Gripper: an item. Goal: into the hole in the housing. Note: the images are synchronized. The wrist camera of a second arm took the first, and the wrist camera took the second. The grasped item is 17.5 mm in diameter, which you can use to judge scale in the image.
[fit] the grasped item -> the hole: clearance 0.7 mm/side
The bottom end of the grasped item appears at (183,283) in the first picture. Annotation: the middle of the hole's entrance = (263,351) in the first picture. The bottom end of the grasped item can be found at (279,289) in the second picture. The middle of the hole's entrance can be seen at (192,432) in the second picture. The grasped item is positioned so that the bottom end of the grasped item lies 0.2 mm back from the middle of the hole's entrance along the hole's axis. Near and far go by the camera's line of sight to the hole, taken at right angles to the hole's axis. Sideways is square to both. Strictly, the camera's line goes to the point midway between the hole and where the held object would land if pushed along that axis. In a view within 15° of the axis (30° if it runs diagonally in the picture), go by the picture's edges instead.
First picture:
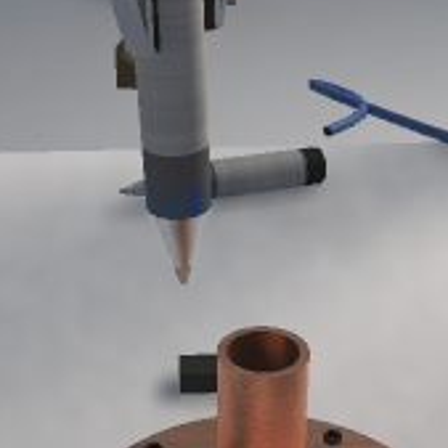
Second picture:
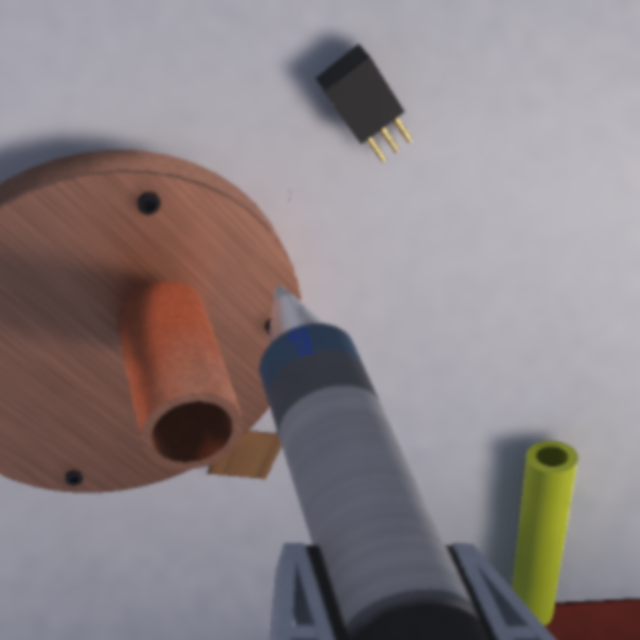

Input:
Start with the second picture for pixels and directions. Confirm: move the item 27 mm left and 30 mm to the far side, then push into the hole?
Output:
Not yet. Tilt the item's rear end 2.3 deg right, pivoting on its leading end. Then make that move, and slide it straight in.
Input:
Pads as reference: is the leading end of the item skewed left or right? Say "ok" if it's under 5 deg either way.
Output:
ok
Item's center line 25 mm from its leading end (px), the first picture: (179,204)
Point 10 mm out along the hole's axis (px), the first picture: (264,317)
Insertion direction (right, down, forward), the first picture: [-0.01, 0.85, 0.53]
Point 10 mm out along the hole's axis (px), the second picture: (200,461)
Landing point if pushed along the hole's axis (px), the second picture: (279,288)
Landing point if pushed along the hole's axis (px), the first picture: (183,283)
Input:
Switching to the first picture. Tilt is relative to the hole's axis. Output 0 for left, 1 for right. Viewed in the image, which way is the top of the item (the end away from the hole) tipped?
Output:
0
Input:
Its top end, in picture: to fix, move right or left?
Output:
right
